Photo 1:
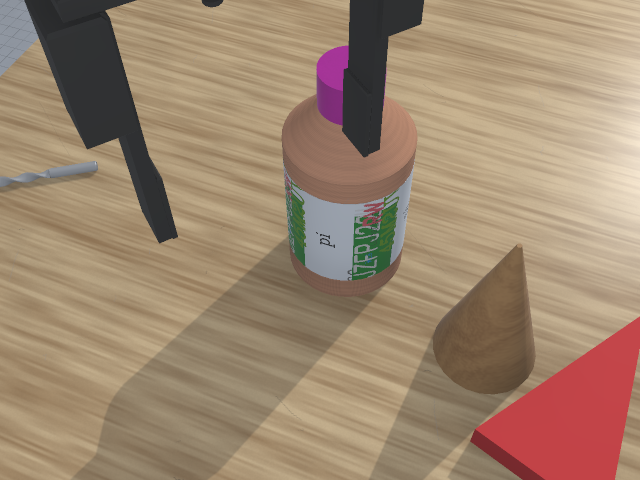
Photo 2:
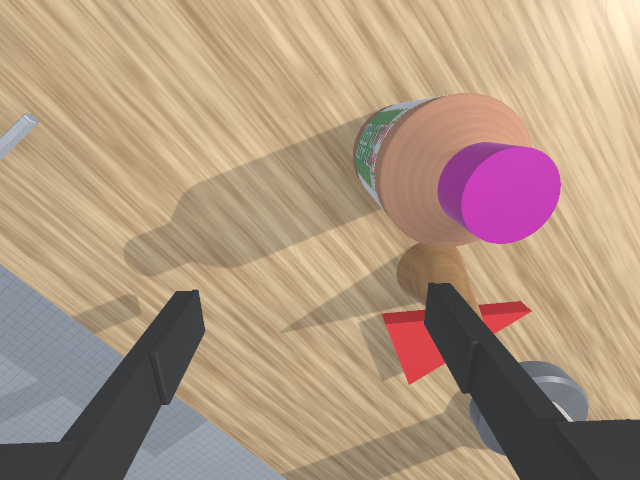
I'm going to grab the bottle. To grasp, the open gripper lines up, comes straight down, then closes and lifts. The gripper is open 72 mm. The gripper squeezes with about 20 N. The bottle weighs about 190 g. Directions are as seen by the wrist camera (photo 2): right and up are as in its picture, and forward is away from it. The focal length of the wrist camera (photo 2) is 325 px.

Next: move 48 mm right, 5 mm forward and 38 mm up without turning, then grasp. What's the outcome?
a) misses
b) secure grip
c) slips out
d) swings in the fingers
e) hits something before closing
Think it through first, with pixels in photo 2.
Open fingertips: [349, 194] and [560, 189]
Their height above the table: 104 mm
Way in: clear.
The fingers overlap it by 19 mm from their tips.
Width at the pads: 28 mm
Once gripped, the pads press on it head-on.
Weight: about 190 g
Center of mass: [425, 164], 2 mm horizontally from the middle of where it's gripped
The pads can hold that.
Answer: b

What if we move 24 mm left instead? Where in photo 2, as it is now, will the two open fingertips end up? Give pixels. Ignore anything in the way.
[126, 310] and [350, 303]

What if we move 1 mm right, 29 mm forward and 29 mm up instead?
[231, 223] and [406, 219]

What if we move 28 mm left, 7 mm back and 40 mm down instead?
[97, 451] and [339, 441]
